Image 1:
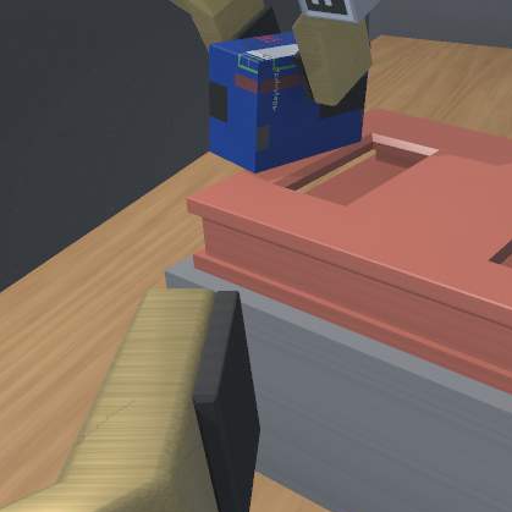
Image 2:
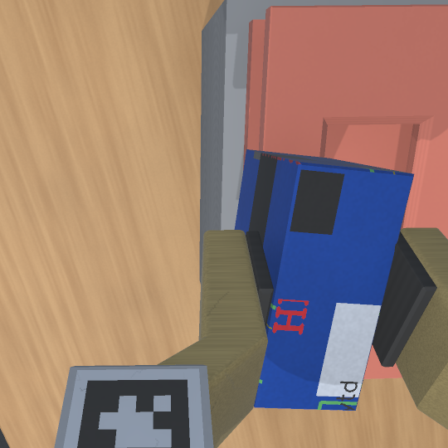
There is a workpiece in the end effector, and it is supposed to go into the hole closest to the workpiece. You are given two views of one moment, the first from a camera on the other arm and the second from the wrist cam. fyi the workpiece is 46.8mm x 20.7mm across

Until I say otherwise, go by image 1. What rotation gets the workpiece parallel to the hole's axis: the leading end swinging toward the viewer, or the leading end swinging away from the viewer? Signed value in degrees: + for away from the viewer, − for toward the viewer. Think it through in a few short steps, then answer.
If it were straight, the workpiece would be seen about 69° from end-on
It's seen about 69° from end-on
Its rear end leans 69 - 69 = 0°
So: 0
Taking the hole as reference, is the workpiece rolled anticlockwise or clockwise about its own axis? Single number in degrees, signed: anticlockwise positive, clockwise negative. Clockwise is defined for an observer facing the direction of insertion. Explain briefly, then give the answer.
Across its leading end, its midline runs from [232, 162] to [337, 133]
Matched to the hole, that would run from [239, 165] to [331, 130]
So it's rolled about 7° clockwise
So: -7
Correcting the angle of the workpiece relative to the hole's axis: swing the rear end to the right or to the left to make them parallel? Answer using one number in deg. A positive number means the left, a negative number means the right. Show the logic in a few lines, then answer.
Leading end at [288, 147]
30 mm back along its center line: [293, 52]
If it were straight, that would be at [284, 51]
The difference has a component of 8.8 px to the right
At about 3.36 px/mm, that's 8.8 / 3.36 = 2.6 mm
Its rear end leans asin(2.6 / 30) = 5° that way, so its leading end points to the left
So: 5
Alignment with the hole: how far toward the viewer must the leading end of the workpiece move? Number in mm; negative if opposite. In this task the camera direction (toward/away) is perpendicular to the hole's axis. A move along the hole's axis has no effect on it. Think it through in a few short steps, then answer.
Image 1: leading end at [288, 147], hole at [359, 165]
Image 2: leading end at [271, 246], hole at [364, 223]
Let g be the gap along the axis, d the offset away from image 1's camera, and s the offset to the right in image 1
s ≈ -22.4 mm
In image 1 it looks 5.7 mm out along the axis: 0.92 g + 0.38 d + 0.02 s = 5.7
In image 2 it looks -14.4 mm out along the axis: 0.51 g - 0.8 d + 0.32 s = -14.4
Solving: g = 2.3 mm, d = 10.5 mm
So: 10.5
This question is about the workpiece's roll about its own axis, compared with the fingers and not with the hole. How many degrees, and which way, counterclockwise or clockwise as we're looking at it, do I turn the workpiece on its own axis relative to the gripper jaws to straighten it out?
7 degrees counterclockwise
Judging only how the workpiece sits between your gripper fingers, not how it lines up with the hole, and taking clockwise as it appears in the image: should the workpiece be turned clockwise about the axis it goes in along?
No
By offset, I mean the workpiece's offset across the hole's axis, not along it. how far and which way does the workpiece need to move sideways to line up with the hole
22.4 mm right
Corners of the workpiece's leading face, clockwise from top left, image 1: [211, 152], [316, 124], [359, 142], [255, 173]
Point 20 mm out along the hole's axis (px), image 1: [360, 102]
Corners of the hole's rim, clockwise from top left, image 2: [330, 125], [424, 124], [394, 307], [312, 310]
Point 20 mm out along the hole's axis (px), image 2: [408, 250]
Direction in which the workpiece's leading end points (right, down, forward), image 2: [-0.10, -0.26, 0.96]
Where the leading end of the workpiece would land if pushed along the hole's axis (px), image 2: [269, 244]
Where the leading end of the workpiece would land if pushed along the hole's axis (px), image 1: [288, 153]
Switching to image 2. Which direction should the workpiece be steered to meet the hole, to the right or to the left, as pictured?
It should be steered to the right.
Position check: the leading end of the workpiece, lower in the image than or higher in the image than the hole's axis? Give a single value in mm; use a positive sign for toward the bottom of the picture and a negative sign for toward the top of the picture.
5.3
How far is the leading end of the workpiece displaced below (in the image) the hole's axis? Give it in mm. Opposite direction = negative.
5.3
